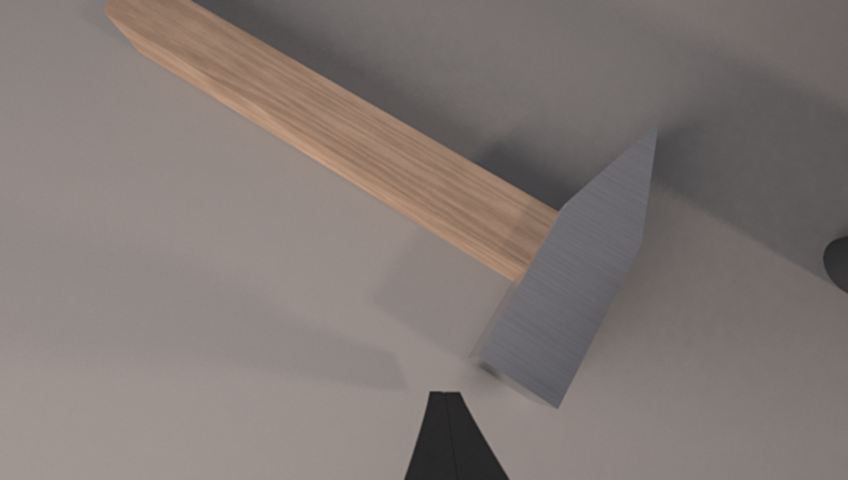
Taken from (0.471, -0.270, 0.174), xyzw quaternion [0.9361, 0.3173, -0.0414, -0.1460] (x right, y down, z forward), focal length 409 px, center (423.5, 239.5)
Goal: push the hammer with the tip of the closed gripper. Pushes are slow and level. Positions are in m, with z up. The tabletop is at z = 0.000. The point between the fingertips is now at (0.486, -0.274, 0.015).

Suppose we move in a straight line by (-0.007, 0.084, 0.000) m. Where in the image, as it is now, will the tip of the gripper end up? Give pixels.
(551, 220)

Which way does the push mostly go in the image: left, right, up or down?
up

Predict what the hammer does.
It slides along with almost no turn.

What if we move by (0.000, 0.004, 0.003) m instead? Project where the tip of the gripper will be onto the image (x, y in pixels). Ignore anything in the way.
(451, 396)
